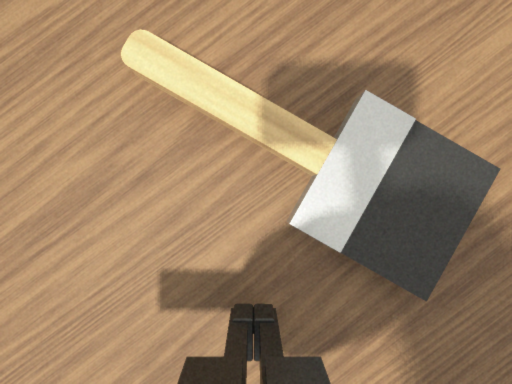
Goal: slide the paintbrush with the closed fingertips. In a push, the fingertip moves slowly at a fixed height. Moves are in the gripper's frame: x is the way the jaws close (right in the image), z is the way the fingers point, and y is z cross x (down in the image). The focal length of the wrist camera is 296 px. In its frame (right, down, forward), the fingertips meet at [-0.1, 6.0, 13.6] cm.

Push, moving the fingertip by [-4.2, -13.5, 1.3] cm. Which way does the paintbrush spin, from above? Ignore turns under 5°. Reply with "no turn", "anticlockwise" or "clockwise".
clockwise

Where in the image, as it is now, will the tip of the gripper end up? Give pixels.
[165, 27]
